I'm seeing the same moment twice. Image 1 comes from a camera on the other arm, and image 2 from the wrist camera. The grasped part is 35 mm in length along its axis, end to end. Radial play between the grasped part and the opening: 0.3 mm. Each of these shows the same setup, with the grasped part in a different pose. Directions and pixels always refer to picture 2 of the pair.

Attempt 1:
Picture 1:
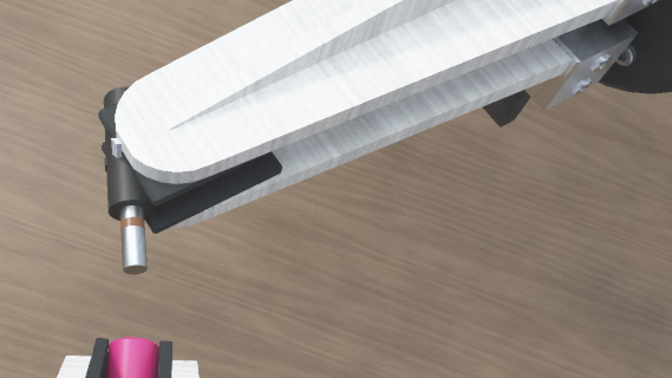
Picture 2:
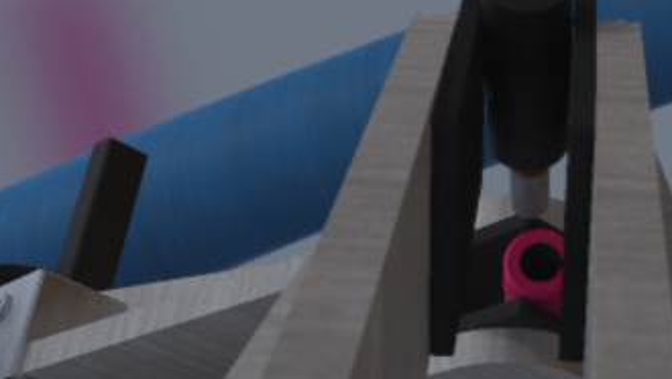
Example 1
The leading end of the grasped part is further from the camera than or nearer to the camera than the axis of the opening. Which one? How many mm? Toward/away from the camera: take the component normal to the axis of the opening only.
further, 0.7 mm

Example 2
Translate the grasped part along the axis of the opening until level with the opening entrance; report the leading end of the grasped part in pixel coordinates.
[530, 256]

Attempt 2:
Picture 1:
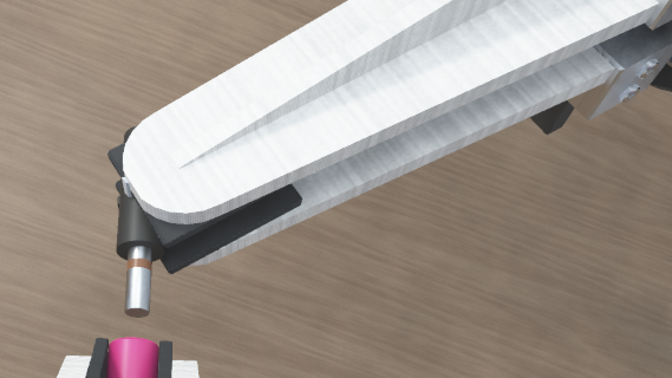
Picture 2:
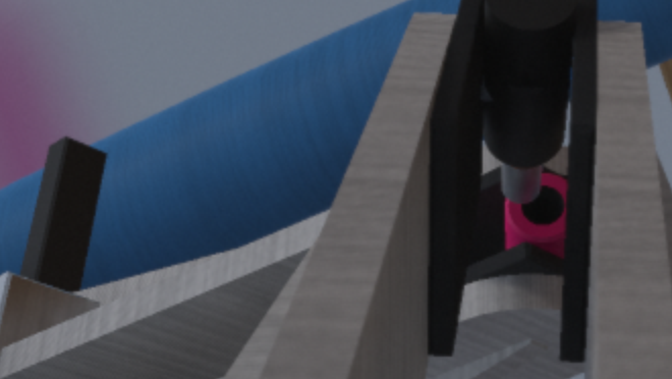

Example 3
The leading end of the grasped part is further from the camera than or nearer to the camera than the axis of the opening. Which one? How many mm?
nearer, 0.3 mm

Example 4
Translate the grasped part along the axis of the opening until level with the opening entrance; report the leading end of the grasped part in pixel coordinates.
[521, 207]

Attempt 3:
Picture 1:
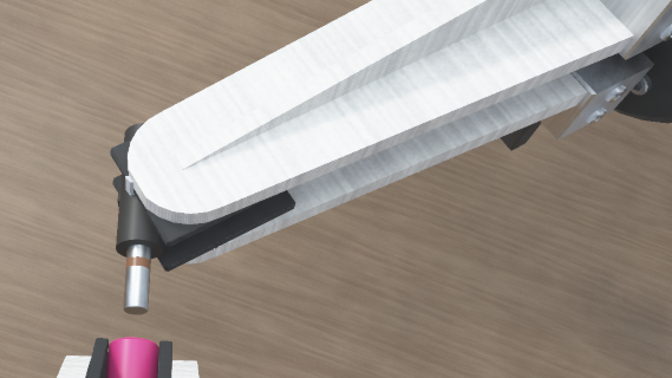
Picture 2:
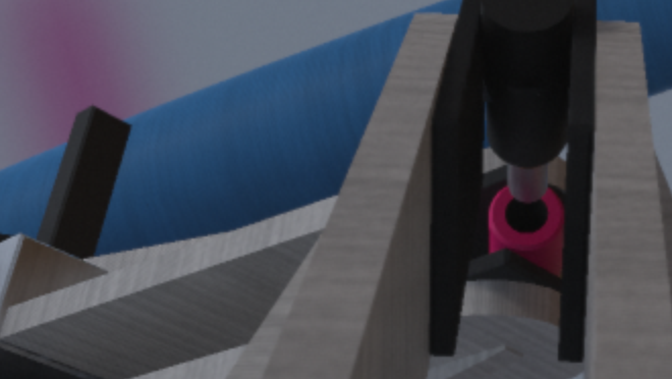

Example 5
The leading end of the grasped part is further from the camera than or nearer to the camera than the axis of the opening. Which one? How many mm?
further, 0.1 mm

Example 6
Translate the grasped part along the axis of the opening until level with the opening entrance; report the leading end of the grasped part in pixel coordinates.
[527, 212]

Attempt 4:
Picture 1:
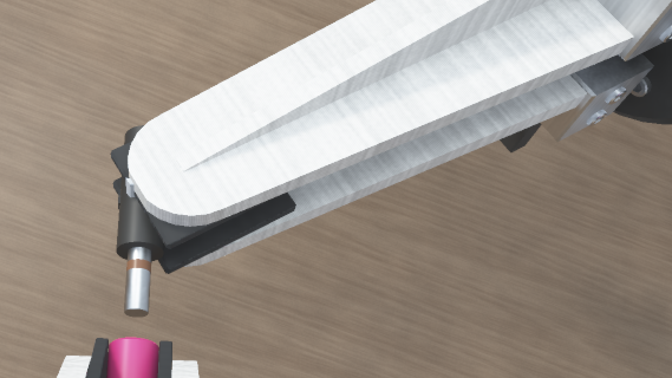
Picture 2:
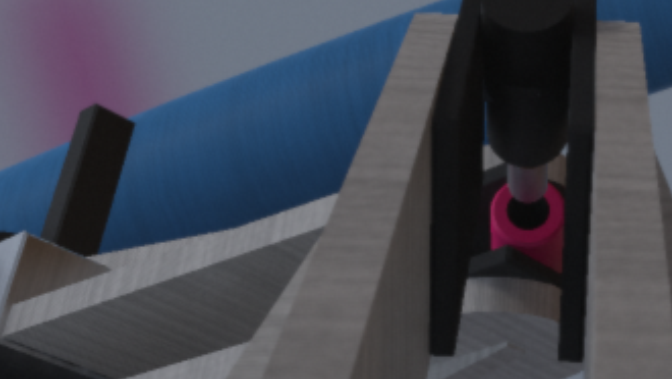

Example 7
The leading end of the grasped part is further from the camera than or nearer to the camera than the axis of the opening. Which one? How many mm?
0.0 mm

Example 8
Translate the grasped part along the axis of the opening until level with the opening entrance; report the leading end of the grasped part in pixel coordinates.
[528, 210]
